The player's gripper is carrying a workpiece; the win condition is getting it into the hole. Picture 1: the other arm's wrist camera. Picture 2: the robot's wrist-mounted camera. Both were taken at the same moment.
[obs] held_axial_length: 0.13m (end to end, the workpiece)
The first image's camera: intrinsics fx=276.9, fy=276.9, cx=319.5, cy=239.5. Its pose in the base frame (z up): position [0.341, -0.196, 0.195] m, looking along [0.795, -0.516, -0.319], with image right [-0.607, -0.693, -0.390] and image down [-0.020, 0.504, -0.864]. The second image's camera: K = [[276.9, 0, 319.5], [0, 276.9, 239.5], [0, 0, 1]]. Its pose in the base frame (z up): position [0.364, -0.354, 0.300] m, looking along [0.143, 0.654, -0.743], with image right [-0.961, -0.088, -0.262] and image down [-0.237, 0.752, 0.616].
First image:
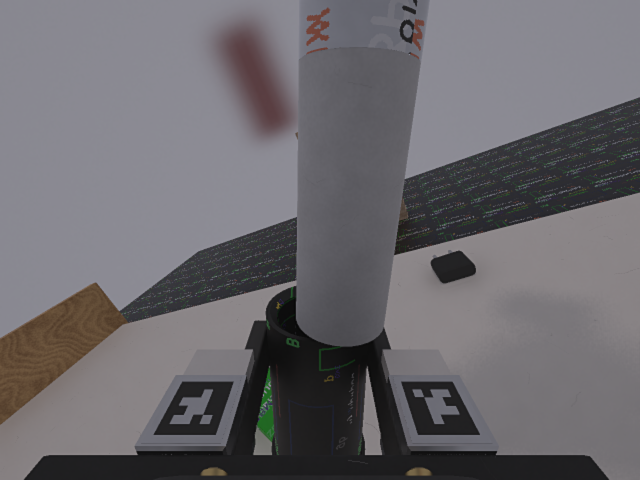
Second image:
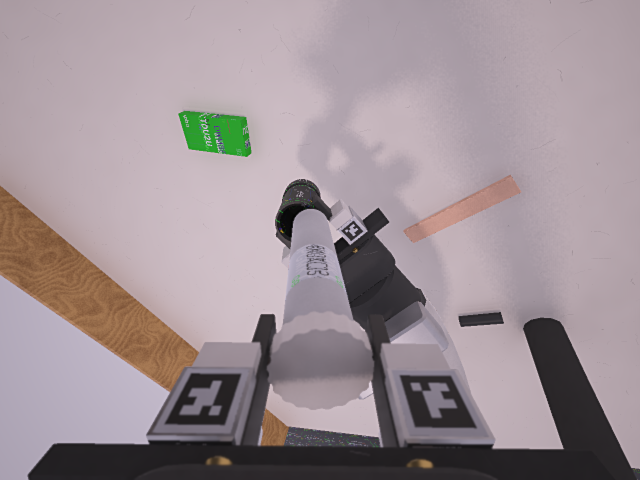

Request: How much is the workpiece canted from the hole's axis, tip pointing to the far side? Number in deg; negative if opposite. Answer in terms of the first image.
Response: 1
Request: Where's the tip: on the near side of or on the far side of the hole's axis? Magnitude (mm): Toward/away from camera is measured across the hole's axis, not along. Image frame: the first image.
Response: Near side, 7 mm
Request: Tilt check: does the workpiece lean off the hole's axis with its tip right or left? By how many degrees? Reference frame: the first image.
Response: Left, 2 degrees
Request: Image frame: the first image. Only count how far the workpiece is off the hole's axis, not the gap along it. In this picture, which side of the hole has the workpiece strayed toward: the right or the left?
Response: It has strayed toward the right.
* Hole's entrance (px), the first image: (318, 307)
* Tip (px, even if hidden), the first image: (339, 318)
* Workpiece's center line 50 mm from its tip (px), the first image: (352, 137)
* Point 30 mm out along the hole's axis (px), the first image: (317, 215)
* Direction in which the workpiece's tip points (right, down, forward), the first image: [-0.04, 0.94, 0.34]
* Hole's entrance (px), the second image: (297, 223)
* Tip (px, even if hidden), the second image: (310, 225)
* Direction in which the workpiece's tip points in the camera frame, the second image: [-0.06, -0.38, 0.92]
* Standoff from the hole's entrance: 1 mm
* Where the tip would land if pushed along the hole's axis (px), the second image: (310, 225)
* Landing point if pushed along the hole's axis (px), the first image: (339, 320)
